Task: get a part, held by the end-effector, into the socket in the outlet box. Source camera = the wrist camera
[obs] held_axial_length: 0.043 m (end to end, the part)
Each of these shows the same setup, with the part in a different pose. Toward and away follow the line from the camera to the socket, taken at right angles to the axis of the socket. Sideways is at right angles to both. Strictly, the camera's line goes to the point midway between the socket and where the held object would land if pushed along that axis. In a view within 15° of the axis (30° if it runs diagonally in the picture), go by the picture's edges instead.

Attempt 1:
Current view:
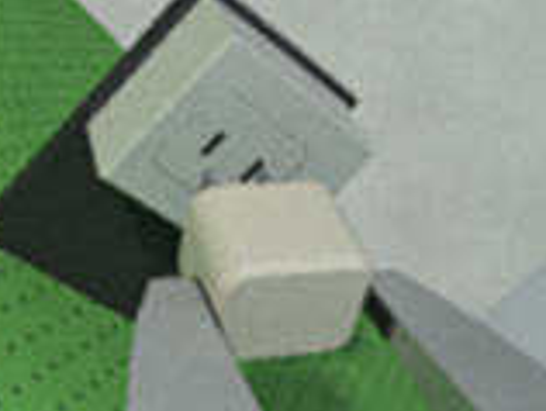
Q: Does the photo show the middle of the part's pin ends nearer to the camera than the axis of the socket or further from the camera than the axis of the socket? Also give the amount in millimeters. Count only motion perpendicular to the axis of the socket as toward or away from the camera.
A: 0 mm
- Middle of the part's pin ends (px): (231, 179)
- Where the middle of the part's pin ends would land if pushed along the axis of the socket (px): (224, 162)

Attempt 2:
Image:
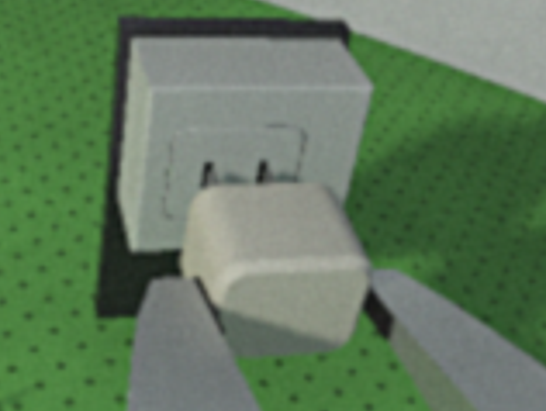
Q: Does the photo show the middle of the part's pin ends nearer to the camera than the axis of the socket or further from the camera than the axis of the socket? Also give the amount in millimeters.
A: 0 mm
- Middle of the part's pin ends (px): (237, 180)
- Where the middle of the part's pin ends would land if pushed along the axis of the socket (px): (234, 174)
